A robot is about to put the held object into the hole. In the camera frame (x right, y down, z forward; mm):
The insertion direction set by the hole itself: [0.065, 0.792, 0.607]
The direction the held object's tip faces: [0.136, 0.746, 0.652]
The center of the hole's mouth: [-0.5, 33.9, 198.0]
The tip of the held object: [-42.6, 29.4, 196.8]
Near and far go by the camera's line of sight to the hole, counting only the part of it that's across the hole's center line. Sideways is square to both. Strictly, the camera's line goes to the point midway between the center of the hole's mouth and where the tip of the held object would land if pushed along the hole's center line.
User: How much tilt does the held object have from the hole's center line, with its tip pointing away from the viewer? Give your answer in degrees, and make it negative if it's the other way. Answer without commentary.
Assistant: 3
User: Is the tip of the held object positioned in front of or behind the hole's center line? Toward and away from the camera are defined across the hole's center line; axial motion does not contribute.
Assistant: Behind
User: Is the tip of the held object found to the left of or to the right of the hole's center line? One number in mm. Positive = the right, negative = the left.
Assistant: -40.4
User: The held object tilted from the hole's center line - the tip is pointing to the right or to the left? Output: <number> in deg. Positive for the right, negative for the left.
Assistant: 5
